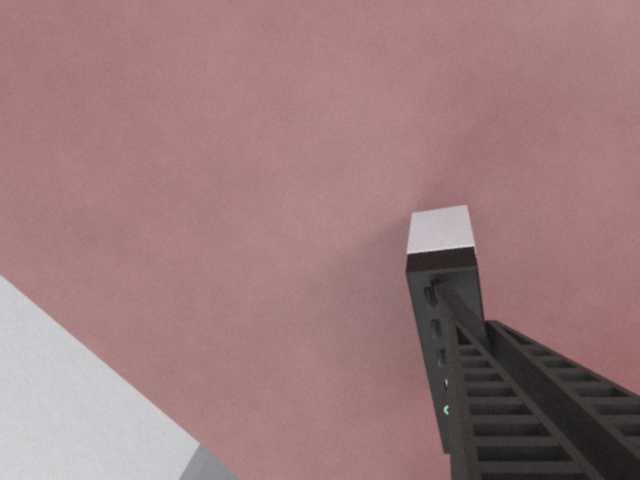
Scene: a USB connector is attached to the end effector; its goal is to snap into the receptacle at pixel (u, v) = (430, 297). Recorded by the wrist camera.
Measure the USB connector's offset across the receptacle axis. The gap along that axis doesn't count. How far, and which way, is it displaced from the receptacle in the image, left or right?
3 mm right
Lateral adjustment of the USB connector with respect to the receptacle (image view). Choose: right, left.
Left
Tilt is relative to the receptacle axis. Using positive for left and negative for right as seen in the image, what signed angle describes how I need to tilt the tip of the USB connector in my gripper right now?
-16.5°
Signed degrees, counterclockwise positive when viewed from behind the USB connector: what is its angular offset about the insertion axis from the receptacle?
+4.7
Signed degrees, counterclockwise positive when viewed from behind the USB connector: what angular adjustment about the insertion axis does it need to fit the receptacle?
-4.7
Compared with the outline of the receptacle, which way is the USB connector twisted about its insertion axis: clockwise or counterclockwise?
It's twisted counterclockwise.
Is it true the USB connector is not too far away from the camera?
Yes
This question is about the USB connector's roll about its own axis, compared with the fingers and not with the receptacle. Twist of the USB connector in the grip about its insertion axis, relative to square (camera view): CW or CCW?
CCW
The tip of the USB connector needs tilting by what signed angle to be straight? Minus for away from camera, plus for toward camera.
+9.8°
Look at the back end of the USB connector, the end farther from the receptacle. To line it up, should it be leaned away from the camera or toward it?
Away
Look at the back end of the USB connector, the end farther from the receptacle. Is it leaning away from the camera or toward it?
Toward it
